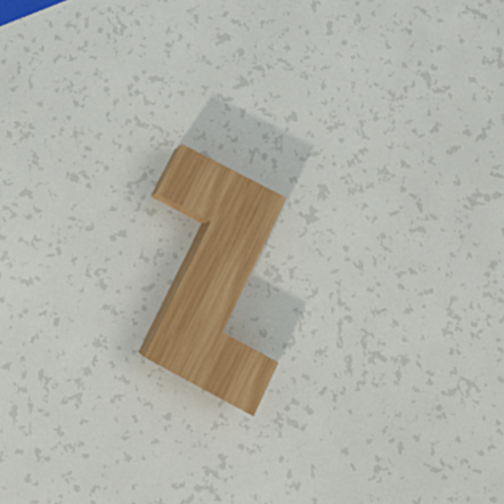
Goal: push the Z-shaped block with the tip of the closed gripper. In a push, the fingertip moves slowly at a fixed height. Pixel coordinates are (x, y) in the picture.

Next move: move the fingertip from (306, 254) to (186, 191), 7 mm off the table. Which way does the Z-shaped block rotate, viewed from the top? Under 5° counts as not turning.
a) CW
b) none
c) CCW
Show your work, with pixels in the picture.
In the picture, it goes mostly left.
The center of mass is at (211, 275).
The push's line passes above the center of mass.
Pushing left, above the center of mass, turns it counterclockwise.
Answer: c
